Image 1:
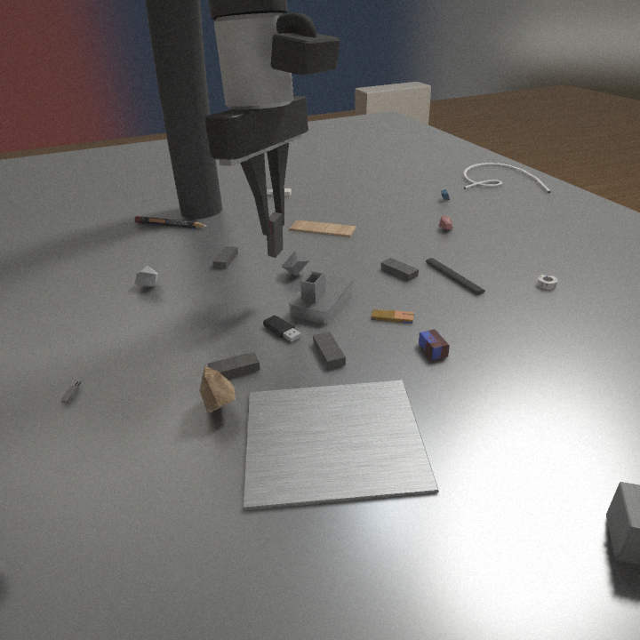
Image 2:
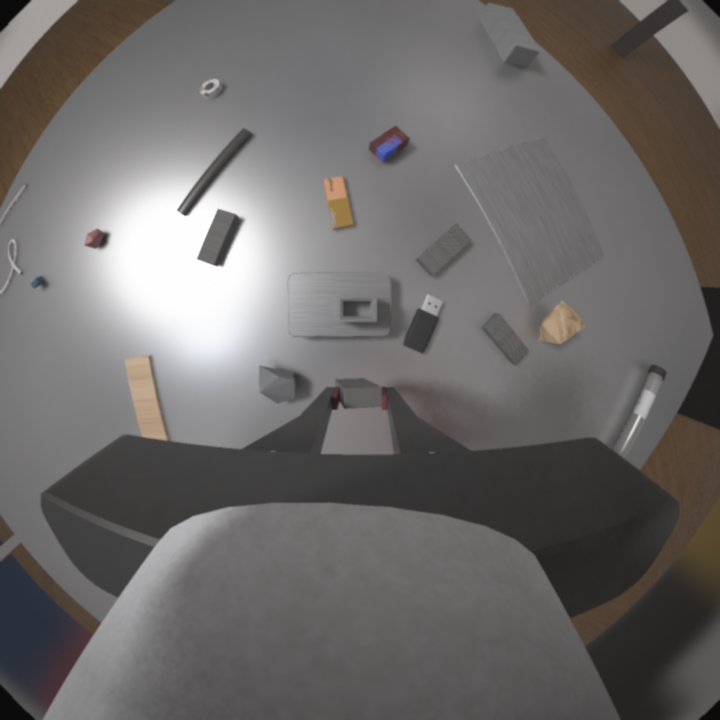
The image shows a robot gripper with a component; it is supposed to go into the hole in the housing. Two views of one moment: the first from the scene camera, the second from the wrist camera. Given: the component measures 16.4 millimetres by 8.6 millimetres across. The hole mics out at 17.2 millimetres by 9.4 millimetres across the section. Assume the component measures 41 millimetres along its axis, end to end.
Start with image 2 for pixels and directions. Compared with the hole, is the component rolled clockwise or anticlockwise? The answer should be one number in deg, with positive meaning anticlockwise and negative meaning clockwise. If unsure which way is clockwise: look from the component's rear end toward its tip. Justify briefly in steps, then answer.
Across its tip, its midline runs from (349, 378) to (349, 393)
Matched to the hole, that would run from (349, 378) to (349, 393)
So it's rolled about 0°
Answer: 0
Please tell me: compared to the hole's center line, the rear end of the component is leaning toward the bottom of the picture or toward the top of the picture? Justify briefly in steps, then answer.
Tip at (349, 386)
30 mm back along its center line: (358, 394)
If it were straight, that would be at (350, 402)
The difference has a component of 7.6 px toward the top of the picture
At about 2.09 px/mm, that's 7.6 / 2.09 = 3.6 mm
Its rear end leans asin(3.6 / 30) = 7° that way, so its tip points toward the bottom of the picture
Answer: up
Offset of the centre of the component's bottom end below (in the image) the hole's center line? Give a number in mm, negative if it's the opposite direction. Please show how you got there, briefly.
Tip at (349, 386), hole at (357, 308)
Gap along the axis ≈ 16.7 mm
Pushed straight in, it lands at (349, 379)
Its miss has a component of 71.0 px toward the bottom of the picture
Scale that way ≈ 1.67 px/mm
Offset = 71.0 / 1.67 = 42.5 mm
Answer: 42.5
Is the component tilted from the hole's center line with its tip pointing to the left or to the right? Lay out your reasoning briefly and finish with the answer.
Tip at (349, 386)
30 mm back along its center line: (358, 394)
If it were straight, that would be at (350, 402)
The difference has a component of 8.6 px to the right
At about 2.18 px/mm, that's 8.6 / 2.18 = 3.9 mm
Its rear end leans asin(3.9 / 30) = 7° that way, so its tip points to the left
Answer: left
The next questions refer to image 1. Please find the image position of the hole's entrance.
(312, 277)
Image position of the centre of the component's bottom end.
(275, 252)
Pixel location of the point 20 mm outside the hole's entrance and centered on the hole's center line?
(311, 258)
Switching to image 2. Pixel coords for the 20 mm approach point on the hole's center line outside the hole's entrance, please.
(358, 308)
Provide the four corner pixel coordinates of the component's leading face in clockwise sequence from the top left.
(334, 379), (364, 377), (364, 393), (335, 394)
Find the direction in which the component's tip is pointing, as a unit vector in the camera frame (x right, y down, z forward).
[-0.20, -0.03, 0.98]
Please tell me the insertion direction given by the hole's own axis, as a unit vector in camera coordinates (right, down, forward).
[-0.07, -0.16, 0.99]
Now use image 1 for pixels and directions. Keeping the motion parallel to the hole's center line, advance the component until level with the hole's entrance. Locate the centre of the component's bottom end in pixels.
(277, 267)
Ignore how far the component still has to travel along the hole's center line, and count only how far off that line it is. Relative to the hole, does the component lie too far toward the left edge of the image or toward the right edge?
It lies too far toward the left edge.
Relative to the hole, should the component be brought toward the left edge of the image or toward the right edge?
It should be brought toward the right edge.
